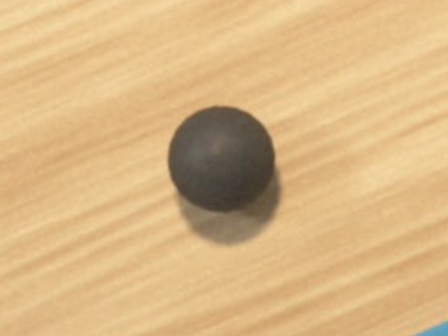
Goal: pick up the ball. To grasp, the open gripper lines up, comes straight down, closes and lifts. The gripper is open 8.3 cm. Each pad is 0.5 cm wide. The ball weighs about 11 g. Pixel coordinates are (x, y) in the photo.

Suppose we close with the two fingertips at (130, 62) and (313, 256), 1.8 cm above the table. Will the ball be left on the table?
No.
